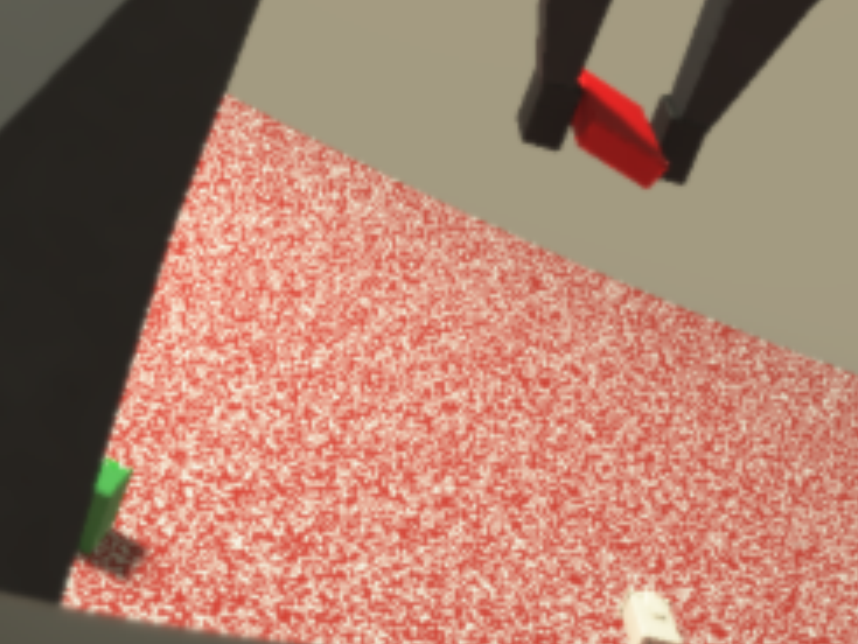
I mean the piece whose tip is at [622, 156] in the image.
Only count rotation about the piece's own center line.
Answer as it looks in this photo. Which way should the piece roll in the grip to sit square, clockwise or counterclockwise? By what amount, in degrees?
Counterclockwise, 17.7°
